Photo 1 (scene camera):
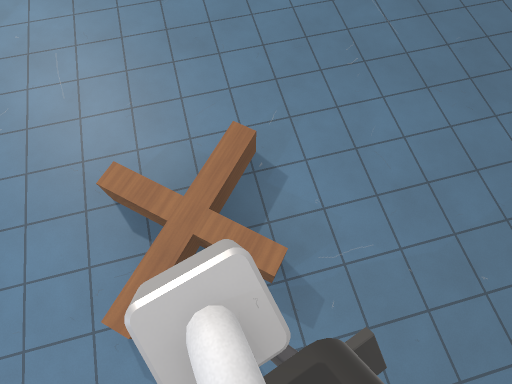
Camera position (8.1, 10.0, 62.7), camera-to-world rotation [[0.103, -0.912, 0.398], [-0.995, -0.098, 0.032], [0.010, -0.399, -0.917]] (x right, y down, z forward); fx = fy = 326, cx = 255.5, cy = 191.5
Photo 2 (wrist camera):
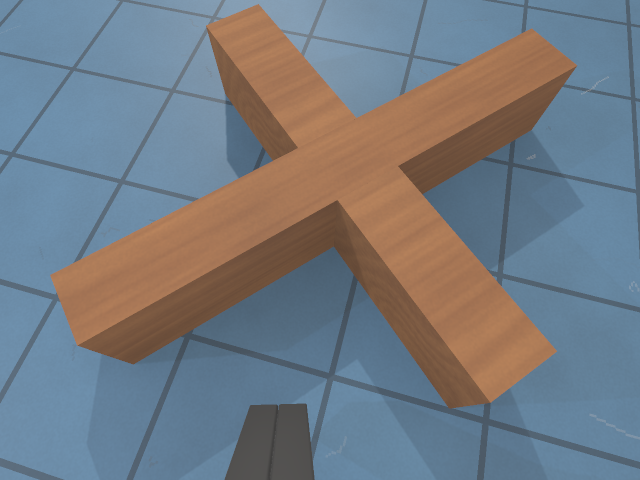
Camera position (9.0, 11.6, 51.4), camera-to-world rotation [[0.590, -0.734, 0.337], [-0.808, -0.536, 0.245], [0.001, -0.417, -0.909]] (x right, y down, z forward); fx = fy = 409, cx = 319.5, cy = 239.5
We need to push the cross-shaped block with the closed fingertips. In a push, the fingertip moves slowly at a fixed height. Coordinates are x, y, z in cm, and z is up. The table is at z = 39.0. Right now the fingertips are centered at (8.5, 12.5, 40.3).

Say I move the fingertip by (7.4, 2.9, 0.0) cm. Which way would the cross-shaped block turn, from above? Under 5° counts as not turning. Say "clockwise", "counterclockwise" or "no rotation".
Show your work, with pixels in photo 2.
The push goes from (279, 422) to (350, 164).
In photo 2, it goes mostly up.
The center of mass is at (344, 186).
The push's line passes through the center of mass.
Pushing up, through the center of mass, slides it with almost no turn.
Answer: no rotation

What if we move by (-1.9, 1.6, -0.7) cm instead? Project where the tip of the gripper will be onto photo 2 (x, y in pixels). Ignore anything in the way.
(185, 449)

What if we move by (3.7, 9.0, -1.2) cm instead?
(149, 168)

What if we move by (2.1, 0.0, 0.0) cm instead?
(328, 352)
